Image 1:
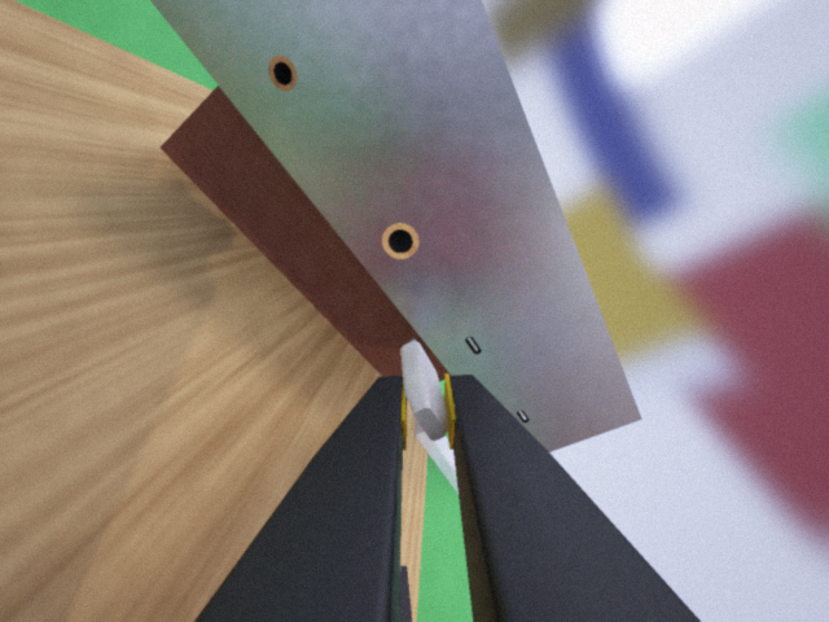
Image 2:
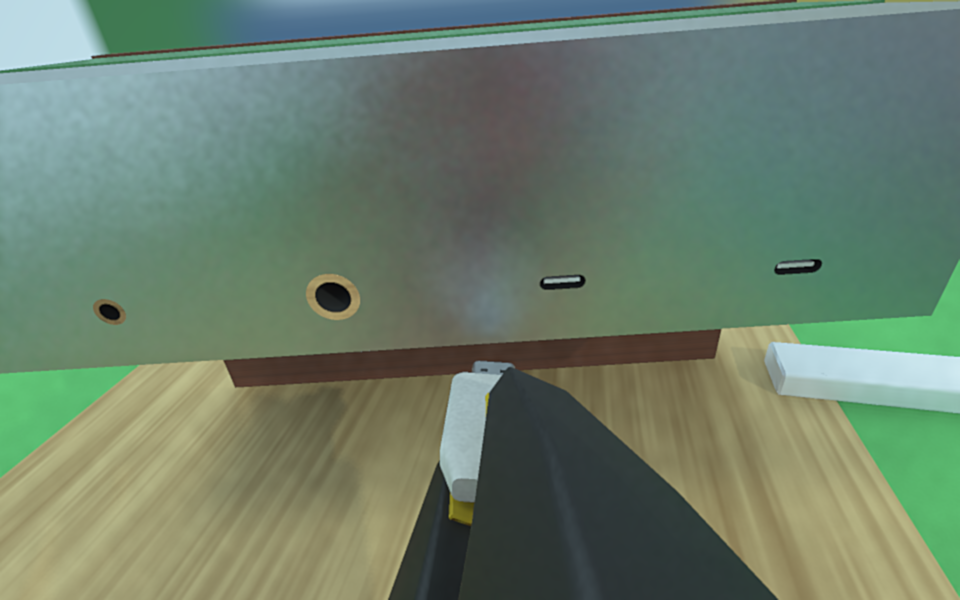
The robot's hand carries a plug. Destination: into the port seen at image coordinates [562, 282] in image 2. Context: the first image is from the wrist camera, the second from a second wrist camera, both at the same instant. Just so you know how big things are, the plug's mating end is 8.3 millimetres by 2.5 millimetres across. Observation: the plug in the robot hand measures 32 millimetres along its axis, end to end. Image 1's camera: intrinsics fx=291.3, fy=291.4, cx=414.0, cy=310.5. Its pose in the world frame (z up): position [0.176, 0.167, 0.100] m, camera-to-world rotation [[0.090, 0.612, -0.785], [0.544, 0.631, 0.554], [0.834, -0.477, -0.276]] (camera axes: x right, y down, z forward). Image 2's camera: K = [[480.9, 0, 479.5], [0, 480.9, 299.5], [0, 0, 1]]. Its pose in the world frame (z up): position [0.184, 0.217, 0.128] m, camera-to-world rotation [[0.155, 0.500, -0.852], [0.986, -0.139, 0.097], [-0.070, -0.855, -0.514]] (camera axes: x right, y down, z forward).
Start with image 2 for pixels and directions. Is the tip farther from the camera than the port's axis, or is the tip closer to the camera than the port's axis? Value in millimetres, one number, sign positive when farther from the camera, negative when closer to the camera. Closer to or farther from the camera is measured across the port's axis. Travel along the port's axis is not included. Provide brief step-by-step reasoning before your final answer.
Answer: Image 2: tip at (493, 367), port at (562, 282)
Image 1: tip at (416, 348), port at (473, 345)
Let g be the gap along the axis, d the offset away from image 2's camera, and s the offset to the right in image 2
s ≈ -15.7 mm
In image 2 it looks 11.6 mm out along the axis: 0.51 g + 0.85 d + 0.14 s = 11.6
In image 1 it looks -17.4 mm across the axis (right is positive): -0.93 d + 0.37 s = -17.4
Solving: g = 6.3 mm, d = 12.5 mm
=> 12.5
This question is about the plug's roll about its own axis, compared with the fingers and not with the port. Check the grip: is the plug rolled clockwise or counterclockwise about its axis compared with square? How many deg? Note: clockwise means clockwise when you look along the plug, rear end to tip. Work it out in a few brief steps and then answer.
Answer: Across its tip, its midline runs from (472, 365) to (514, 368)
Square in the fingers, that would run from (475, 357) to (512, 376)
So it's rolled about 26° counterclockwise
=> counterclockwise, 26°
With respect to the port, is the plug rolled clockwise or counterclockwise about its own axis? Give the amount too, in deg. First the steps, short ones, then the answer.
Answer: Across its tip, its midline runs from (472, 365) to (514, 368)
Matched to the port, that would run from (472, 367) to (514, 366)
So it's rolled about 7° clockwise
=> clockwise, 7°
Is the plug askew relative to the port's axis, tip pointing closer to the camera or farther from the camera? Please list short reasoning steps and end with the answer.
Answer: If it were straight, the plug would be seen about 39° from end-on
It's seen about 32° from end-on
Its rear end leans 39 - 32 = 7° closer to the camera, so its tip points farther from the camera
=> farther
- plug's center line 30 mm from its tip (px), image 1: (429, 419)
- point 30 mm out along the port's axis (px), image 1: (494, 418)
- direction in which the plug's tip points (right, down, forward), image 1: [-0.09, -0.41, 0.91]
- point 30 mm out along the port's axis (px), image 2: (597, 389)
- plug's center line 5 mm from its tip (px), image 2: (493, 381)
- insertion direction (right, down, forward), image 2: [-0.01, -0.51, 0.86]
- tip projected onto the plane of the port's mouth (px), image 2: (492, 347)
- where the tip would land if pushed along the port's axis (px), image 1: (416, 337)
